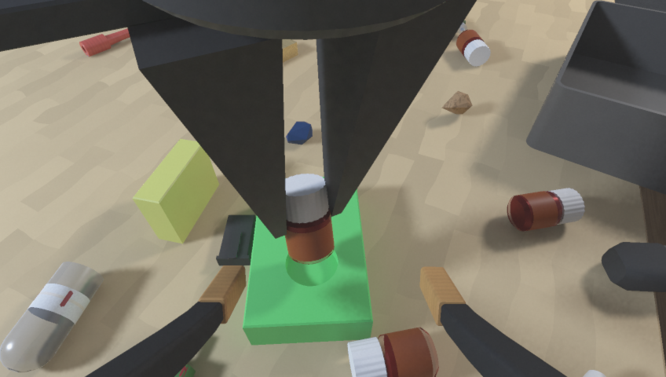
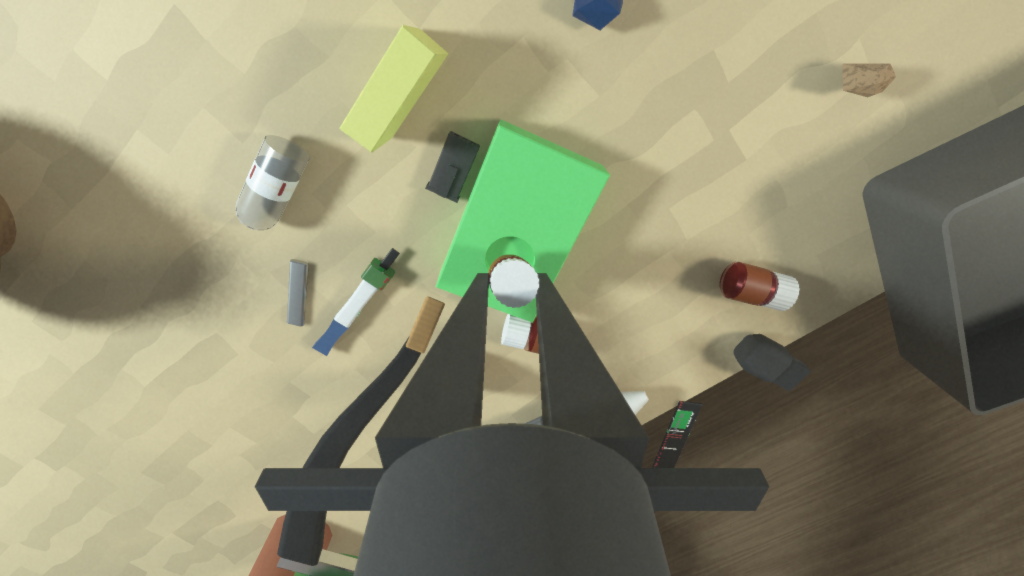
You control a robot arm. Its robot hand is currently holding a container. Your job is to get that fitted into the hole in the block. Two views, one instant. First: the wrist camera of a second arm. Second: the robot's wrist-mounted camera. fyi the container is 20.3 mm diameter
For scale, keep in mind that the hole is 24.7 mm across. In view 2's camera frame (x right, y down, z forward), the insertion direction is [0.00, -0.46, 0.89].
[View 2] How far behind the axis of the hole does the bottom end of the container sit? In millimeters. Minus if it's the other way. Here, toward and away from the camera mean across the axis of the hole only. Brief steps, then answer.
View 2: leading end at (509, 275), hole at (510, 259)
View 1: leading end at (311, 252), hole at (311, 261)
Let g be the gap along the axis, d the offset away from view 2's camera, and s the offset to the right in view 2
s ≈ -0.3 mm
In view 2 it looks 7.4 mm out along the axis: 0.41 g + 0.91 d = 7.4
In view 1 it looks 4.1 mm out along the axis: 0.51 g - 0.82 d + 0.25 s = 4.1
Solving: g = 12.3 mm, d = 2.6 mm
Answer: 2.6
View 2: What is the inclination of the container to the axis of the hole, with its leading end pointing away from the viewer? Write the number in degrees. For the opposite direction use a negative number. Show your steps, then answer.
If it were straight, the container would be seen about 26° from end-on
It's seen about 7° from end-on
Its rear end leans 26 - 7 = 19° toward the viewer, so its leading end points away from the viewer
Answer: 19
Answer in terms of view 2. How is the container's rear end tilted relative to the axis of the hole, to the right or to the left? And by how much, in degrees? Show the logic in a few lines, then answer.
Leading end at (509, 275)
30 mm back along its center line: (514, 283)
If it were straight, that would be at (508, 307)
The difference has a component of 5.2 px to the right
At about 2.44 px/mm, that's 5.2 / 2.44 = 2.1 mm
Its rear end leans asin(2.1 / 30) = 4° that way, so its leading end points to the left
Answer: 4° right
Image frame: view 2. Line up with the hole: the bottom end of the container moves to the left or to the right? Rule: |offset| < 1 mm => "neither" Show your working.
Leading end at (509, 275), hole at (510, 259)
Gap along the axis ≈ 12.4 mm
Pushed straight in, it lands at (509, 264)
Its miss has a component of 0.5 px to the left
Scale that way ≈ 2.02 px/mm
Offset = 0.5 / 2.02 = 0.2 mm
Answer: neither
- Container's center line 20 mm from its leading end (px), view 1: (306, 213)
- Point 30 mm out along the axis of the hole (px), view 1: (307, 223)
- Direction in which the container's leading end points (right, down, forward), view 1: [0.09, 0.88, 0.46]
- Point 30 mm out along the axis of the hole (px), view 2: (509, 287)
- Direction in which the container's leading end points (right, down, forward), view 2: [-0.08, -0.13, 0.99]
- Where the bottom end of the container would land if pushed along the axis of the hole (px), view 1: (313, 266)
